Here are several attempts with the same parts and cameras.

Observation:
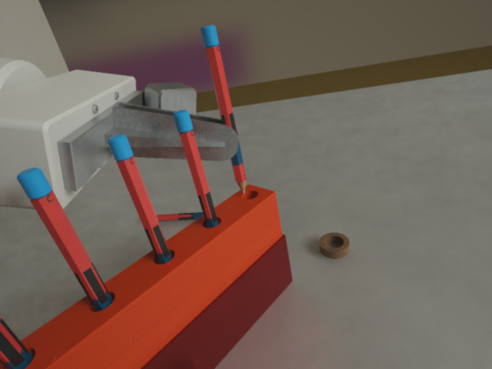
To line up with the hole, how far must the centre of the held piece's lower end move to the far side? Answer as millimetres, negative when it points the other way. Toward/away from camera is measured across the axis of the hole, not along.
-3.0

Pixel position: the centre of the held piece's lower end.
(243, 193)

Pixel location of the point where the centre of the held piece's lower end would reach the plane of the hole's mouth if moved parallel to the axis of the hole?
(244, 193)

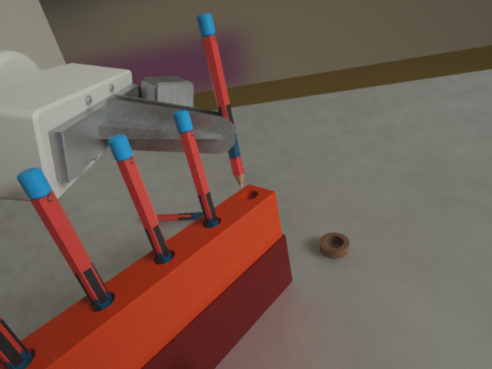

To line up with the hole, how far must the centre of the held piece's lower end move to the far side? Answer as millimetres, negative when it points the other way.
-2.1

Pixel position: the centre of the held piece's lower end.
(241, 187)

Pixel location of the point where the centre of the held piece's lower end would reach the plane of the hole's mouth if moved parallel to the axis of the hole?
(243, 194)

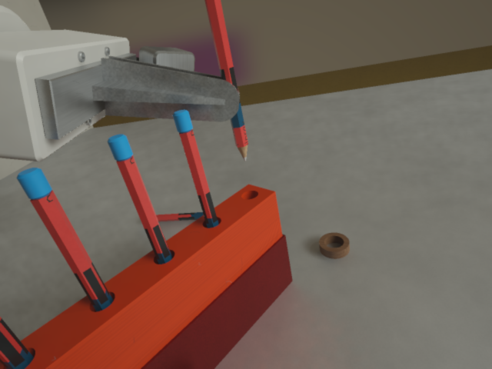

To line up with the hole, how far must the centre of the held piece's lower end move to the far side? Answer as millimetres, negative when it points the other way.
1.1

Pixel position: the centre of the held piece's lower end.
(245, 160)

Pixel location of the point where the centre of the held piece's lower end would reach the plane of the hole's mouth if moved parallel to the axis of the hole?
(252, 195)

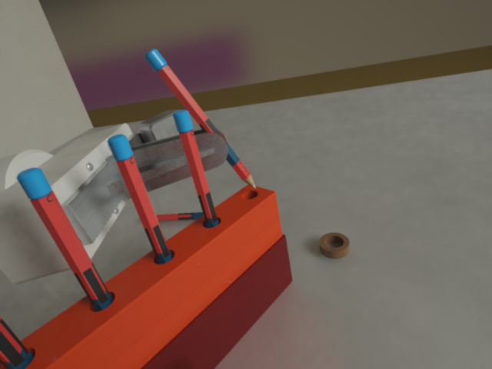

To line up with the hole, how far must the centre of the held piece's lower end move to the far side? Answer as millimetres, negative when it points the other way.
-3.4

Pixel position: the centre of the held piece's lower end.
(255, 188)

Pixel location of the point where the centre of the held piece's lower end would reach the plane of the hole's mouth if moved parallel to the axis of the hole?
(255, 191)

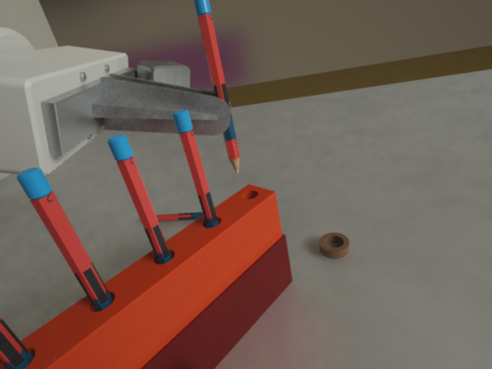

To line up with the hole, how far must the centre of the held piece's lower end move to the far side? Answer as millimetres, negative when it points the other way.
-1.1

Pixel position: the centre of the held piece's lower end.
(237, 173)

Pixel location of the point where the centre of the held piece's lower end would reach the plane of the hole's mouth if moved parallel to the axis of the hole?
(242, 195)

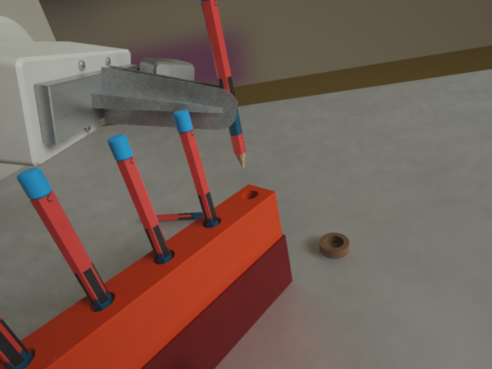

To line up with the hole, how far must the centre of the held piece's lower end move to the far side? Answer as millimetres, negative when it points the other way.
1.3

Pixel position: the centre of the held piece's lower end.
(243, 167)

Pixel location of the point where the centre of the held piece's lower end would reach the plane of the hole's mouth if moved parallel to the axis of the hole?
(249, 196)

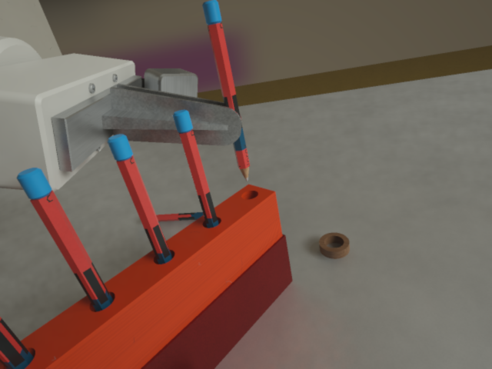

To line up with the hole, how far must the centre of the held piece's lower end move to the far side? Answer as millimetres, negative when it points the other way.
0.0

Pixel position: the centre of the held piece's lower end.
(247, 181)

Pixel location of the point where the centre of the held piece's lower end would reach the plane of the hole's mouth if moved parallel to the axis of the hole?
(249, 194)

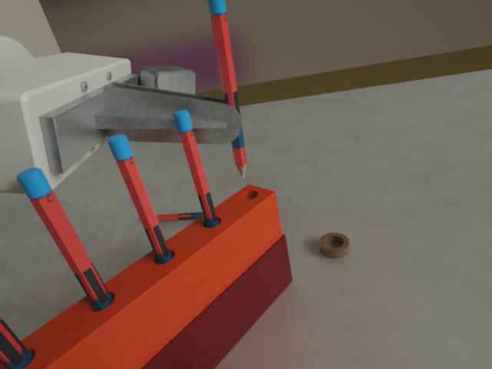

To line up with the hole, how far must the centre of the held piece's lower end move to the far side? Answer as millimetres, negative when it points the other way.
2.6

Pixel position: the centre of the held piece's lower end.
(243, 178)

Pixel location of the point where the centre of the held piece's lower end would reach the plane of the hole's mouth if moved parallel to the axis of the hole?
(247, 197)
